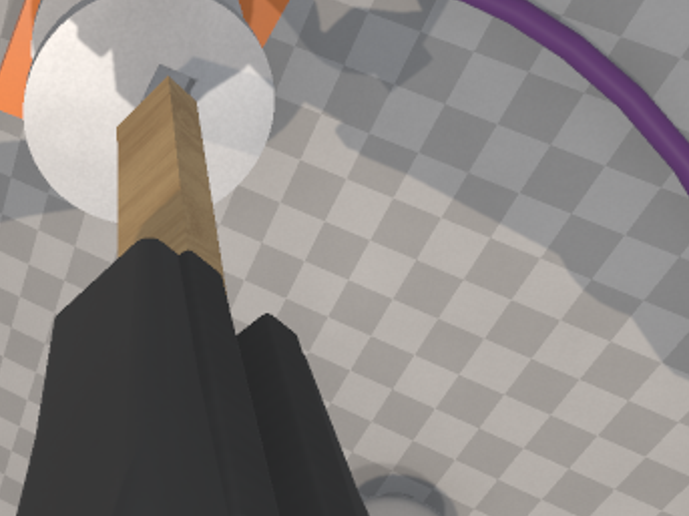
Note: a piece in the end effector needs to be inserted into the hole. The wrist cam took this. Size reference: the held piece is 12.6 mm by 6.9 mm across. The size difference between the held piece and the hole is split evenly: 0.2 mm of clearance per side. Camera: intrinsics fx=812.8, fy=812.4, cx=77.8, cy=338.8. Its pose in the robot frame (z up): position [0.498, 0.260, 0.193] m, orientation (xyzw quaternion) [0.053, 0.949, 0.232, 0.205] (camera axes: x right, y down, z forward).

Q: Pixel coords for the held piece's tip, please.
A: [156, 114]

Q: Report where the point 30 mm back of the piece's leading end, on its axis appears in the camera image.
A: [163, 212]

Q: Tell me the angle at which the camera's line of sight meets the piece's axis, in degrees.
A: 28 degrees

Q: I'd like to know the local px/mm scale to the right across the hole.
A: 5.4

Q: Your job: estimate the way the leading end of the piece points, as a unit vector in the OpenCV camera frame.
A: [0.03, -0.68, 0.73]

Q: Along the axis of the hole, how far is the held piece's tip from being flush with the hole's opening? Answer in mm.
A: 10.7 mm

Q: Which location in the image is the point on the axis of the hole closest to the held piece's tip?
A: [167, 130]

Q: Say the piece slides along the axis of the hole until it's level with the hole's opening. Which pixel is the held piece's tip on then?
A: [151, 89]

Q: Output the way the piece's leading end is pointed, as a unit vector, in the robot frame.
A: [0.27, -0.29, -0.92]

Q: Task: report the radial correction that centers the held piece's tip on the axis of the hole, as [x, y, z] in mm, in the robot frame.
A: [-1.1, 3.2, -1.2]

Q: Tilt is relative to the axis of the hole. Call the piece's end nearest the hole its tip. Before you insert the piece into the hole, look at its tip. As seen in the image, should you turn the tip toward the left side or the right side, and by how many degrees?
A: The left side, 3 degrees

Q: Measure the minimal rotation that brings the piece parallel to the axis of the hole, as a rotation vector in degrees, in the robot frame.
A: [3, -3, 2]

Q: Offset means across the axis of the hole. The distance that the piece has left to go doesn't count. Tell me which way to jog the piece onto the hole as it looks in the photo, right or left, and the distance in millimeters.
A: Right, 1.3 millimeters

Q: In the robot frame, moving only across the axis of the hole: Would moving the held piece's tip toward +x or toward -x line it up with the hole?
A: -x

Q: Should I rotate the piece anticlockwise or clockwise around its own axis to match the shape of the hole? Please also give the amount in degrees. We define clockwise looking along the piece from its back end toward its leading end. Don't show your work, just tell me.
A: Anticlockwise, 18 degrees

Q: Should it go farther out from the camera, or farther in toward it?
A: Farther out from the camera, 3.4 mm.

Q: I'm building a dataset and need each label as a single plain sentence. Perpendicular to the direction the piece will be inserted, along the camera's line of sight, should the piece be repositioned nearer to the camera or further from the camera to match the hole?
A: It should be repositioned further from the camera.

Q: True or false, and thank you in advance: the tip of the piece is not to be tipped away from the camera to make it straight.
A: False

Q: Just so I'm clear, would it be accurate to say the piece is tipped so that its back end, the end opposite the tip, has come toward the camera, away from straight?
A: No
